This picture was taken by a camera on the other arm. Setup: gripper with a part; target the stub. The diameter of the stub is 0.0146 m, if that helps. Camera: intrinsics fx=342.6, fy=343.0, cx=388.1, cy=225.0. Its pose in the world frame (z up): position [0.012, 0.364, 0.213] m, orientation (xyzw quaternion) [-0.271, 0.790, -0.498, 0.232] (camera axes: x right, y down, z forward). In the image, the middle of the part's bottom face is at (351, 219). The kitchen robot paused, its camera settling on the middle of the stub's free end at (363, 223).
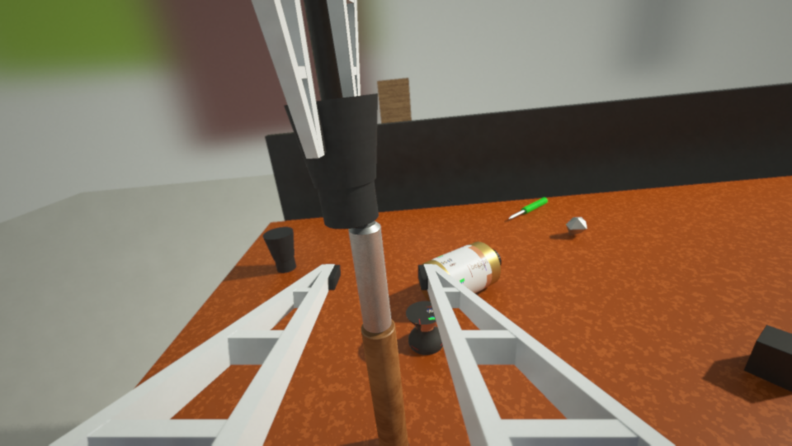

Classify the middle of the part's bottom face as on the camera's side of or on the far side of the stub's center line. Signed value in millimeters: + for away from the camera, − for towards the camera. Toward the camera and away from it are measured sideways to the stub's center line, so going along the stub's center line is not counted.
0.7

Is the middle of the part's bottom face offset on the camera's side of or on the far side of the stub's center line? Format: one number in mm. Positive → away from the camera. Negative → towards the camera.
0.7

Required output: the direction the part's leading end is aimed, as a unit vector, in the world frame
[-0.04, 0.02, -1.00]

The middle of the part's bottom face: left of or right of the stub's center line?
Left

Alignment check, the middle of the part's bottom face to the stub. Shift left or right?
Right

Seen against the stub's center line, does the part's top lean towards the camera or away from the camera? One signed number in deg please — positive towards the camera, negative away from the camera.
-2.5

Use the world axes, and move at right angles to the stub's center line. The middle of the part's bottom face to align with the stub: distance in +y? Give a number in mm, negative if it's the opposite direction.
-3.4

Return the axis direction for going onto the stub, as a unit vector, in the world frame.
[0.00, 0.00, -1.00]

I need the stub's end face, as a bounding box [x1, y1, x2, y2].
[352, 219, 375, 228]

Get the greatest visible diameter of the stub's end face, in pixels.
23 px

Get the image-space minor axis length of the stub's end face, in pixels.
9 px

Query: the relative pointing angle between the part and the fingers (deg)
2.4 degrees

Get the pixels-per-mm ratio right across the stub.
2.2

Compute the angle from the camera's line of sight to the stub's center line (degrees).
67.4 degrees

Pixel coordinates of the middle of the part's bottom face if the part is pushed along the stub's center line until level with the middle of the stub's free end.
(352, 224)

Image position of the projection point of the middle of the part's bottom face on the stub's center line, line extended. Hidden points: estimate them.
(363, 217)

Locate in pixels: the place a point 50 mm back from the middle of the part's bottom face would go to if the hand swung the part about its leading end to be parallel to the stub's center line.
(333, 100)

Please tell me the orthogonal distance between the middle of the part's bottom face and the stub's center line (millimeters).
5.2 mm
